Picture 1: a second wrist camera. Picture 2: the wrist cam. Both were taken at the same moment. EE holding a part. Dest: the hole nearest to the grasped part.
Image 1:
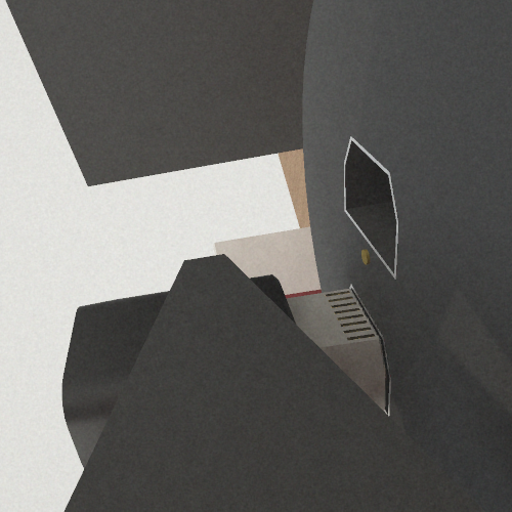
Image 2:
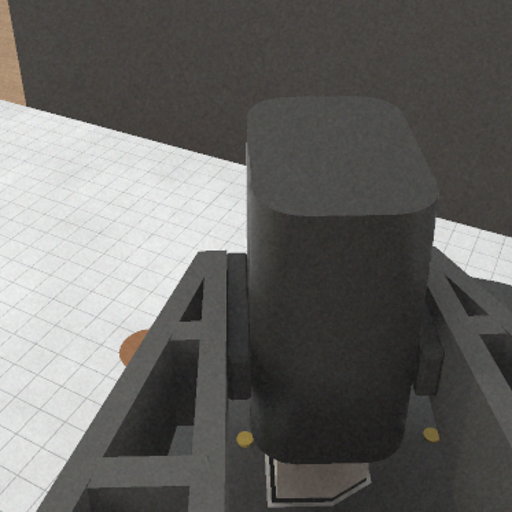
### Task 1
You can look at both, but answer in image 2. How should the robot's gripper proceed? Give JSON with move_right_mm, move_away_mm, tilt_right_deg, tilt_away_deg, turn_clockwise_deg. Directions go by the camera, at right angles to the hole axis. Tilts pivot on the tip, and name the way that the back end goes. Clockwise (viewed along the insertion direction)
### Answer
{"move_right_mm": -0.3, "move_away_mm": 0.0, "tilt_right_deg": 0, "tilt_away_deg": 0, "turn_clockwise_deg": 0}
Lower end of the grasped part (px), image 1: [364, 341]
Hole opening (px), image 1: [366, 342]
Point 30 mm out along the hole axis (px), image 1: [159, 373]
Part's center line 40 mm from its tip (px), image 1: [91, 381]
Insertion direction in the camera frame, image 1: [0.98, -0.17, -0.07]
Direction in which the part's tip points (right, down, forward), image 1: [0.98, -0.16, -0.07]
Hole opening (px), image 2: [313, 439]
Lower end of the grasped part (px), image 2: [315, 438]
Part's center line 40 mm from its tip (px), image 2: [333, 157]
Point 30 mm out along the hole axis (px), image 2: [325, 244]
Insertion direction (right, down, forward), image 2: [0.01, 0.87, 0.49]
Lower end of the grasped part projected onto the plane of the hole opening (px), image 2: [315, 439]
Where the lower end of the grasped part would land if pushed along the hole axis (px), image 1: [366, 340]
